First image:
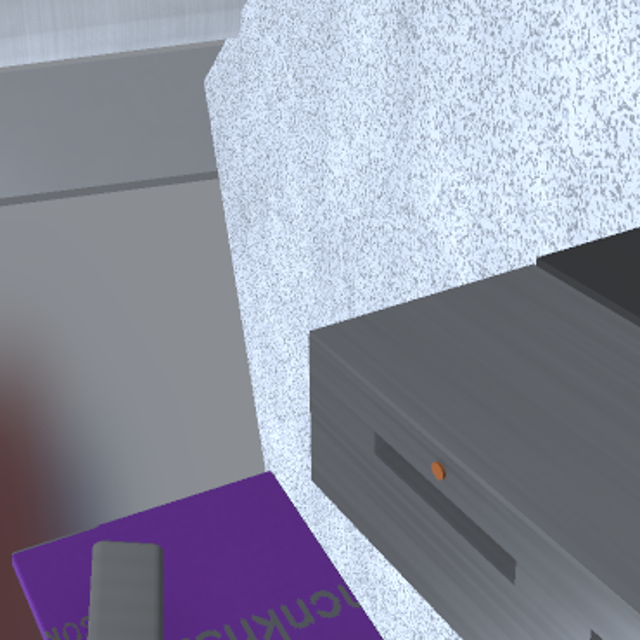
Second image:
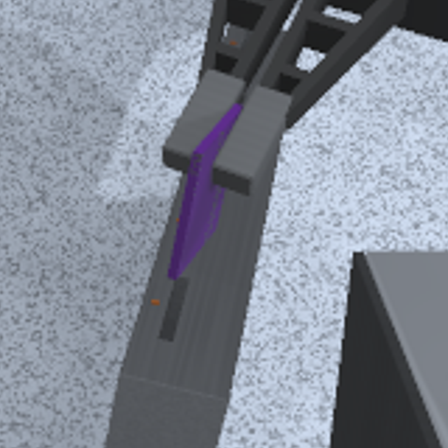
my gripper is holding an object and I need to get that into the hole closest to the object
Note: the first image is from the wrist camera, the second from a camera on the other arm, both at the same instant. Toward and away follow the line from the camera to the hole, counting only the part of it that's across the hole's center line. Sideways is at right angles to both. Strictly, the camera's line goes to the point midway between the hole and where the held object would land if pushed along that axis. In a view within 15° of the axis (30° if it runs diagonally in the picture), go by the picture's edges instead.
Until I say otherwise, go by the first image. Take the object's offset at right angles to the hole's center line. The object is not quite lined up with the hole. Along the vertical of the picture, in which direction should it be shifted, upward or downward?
Upward

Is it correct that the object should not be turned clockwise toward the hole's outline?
Yes

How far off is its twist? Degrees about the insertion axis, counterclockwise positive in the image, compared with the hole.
-13

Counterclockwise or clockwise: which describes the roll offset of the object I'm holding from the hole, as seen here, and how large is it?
Clockwise, 13°.
